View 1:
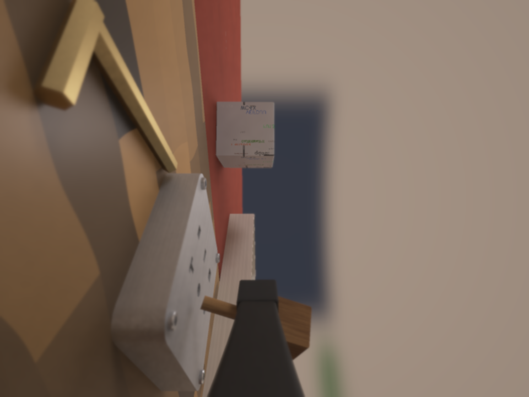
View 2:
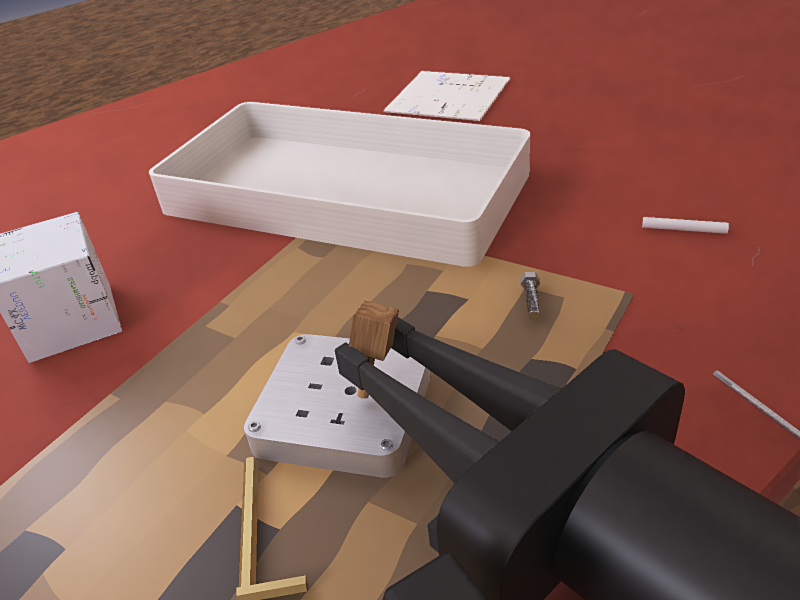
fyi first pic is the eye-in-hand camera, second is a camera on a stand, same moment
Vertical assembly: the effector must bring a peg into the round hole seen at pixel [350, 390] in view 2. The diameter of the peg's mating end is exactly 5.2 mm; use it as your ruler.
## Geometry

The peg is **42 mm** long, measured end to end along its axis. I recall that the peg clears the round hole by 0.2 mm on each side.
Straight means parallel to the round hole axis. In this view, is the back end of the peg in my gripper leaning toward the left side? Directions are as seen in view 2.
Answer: No
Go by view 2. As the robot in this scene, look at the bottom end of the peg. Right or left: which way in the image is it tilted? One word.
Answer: left
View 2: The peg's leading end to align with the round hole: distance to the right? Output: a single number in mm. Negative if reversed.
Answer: -5.1
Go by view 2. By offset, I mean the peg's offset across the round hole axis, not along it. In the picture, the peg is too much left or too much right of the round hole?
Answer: Too much right
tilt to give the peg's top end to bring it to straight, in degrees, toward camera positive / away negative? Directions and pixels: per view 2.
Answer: +10.8°
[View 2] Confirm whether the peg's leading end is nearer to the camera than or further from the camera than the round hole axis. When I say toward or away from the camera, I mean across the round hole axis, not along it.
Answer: Nearer
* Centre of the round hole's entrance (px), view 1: (198, 289)
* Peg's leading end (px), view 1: (202, 302)
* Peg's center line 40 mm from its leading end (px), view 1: (298, 332)
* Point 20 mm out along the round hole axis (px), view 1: (246, 289)
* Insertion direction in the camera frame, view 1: [-1.00, 0.00, -0.01]
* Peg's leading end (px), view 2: (362, 395)
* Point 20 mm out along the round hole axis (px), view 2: (344, 358)
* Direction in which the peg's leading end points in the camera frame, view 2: [-0.17, 0.89, 0.42]
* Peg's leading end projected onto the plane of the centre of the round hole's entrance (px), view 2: (363, 400)
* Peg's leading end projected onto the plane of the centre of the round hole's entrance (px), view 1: (193, 302)
